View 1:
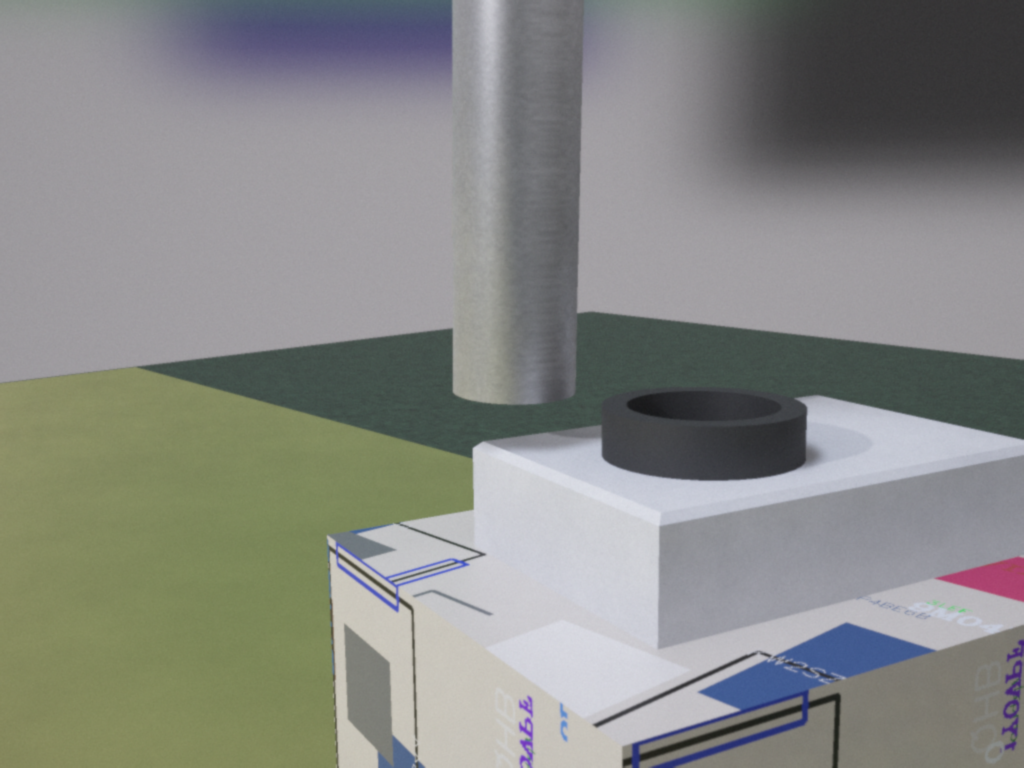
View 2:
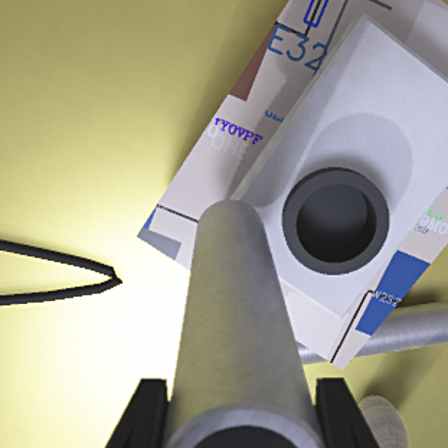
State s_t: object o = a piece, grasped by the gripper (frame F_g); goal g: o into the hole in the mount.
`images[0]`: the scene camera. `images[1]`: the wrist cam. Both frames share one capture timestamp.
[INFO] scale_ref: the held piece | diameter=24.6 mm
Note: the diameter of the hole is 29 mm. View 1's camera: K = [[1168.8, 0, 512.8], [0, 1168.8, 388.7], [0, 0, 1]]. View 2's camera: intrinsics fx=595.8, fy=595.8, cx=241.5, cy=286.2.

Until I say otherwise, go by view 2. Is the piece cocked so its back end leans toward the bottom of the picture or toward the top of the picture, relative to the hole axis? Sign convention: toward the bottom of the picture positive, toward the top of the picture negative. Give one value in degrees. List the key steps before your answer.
Tip at (230,233)
50 mm back along its center line: (233,278)
If it were straight, that would be at (227,275)
The difference has a component of 3.0 px toward the bottom of the picture
At about 3.39 px/mm, that's 3.0 / 3.39 = 0.9 mm
Its back end leans asin(0.9 / 50) = 1° that way, so its tip points toward the top of the picture
Answer: +1
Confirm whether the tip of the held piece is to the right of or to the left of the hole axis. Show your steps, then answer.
Tip at (230,233), hole at (336,224)
Gap along the axis ≈ 0.6 mm
Pushed straight in, it lands at (230,232)
Its miss has a component of 105.8 px to the left
Scale that way ≈ 2.77 px/mm
Offset = 105.8 / 2.77 = 38.2 mm
Answer: left
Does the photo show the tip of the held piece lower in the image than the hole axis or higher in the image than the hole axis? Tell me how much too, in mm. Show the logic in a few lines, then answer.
Tip at (230,233), hole at (336,224)
Gap along the axis ≈ 0.6 mm
Pushed straight in, it lands at (230,232)
Its miss has a component of 8.1 px toward the bottom of the picture
Scale that way ≈ 2.71 px/mm
Offset = 8.1 / 2.71 = 3.0 mm
Answer: lower, 3.0 mm
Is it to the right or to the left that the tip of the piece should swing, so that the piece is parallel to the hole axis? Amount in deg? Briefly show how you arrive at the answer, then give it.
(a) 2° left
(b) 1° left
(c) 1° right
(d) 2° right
Tip at (230,233)
50 mm back along its center line: (233,278)
If it were straight, that would be at (227,275)
The difference has a component of 5.8 px to the right
At about 3.56 px/mm, that's 5.8 / 3.56 = 1.6 mm
Its back end leans asin(1.6 / 50) = 2° that way, so its tip points to the left
Answer: d
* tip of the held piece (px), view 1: (514,390)
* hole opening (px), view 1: (703,405)
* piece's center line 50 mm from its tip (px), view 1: (516,135)
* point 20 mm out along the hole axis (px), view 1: (705,299)
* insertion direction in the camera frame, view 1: [0.01, 0.98, 0.18]
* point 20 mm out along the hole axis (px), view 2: (345,238)
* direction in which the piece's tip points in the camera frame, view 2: [-0.03, -0.34, 0.94]
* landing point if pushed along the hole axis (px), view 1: (514,393)
